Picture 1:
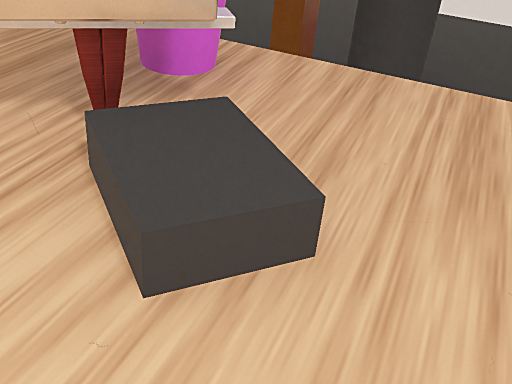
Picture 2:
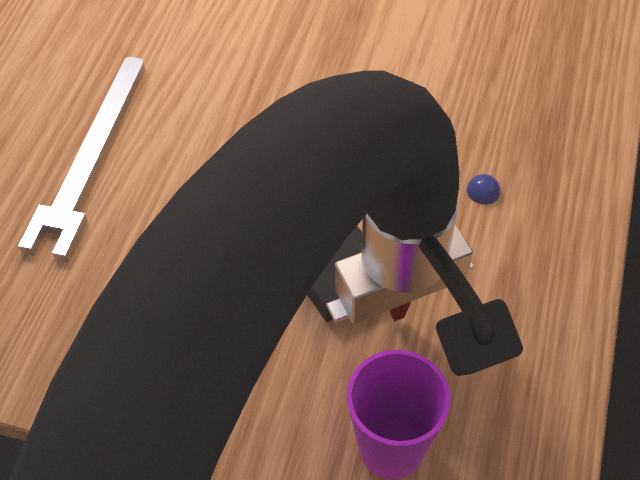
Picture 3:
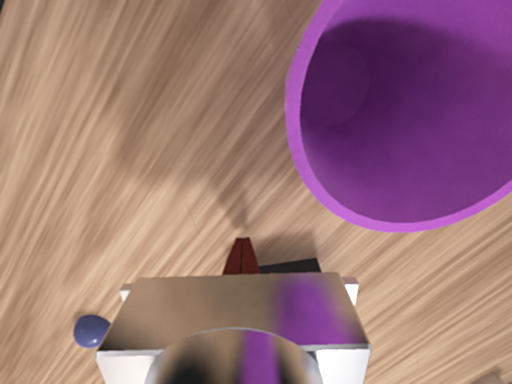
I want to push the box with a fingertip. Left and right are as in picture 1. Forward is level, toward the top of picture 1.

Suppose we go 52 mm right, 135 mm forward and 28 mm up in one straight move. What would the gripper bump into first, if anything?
The cup
